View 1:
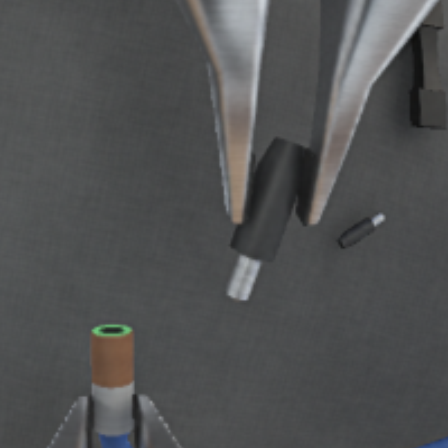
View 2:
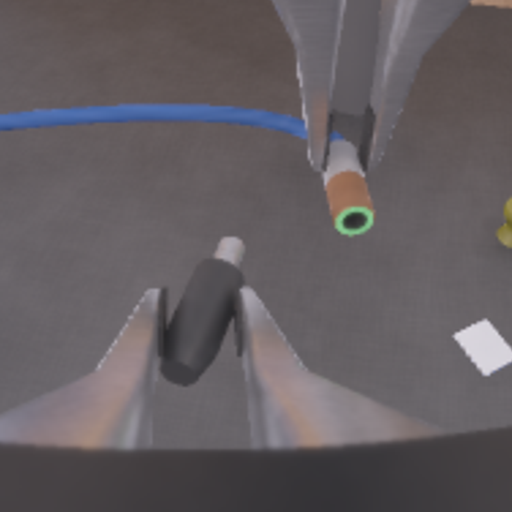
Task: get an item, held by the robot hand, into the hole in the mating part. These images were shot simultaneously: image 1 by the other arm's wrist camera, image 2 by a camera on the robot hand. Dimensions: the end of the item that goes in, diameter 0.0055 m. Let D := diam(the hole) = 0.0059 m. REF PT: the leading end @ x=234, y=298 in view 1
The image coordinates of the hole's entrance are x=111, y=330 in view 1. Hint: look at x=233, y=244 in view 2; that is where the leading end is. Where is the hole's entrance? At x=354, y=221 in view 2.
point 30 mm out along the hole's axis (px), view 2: x=380, y=327
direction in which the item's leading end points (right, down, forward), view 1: [-0.28, 0.91, 0.29]
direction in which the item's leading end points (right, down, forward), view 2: [0.30, -0.50, 0.81]
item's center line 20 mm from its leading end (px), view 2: x=206, y=308

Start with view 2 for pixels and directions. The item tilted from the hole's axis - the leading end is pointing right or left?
right

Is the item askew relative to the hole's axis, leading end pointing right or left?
right
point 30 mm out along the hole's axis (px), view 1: x=109, y=195

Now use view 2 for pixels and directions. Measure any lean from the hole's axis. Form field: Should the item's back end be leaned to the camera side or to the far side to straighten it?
The back end should be leaned 9° to the far side.

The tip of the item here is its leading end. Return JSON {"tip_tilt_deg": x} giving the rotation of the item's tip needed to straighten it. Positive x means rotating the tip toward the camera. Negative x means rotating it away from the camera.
{"tip_tilt_deg": 9}

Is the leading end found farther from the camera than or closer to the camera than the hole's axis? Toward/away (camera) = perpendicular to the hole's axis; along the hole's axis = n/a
closer
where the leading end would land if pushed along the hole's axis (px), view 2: x=232, y=221
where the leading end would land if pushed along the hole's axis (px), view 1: x=233, y=328
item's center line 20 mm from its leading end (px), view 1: x=265, y=215

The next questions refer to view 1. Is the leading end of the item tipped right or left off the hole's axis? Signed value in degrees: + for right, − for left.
-18

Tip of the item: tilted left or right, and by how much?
Left by 18°
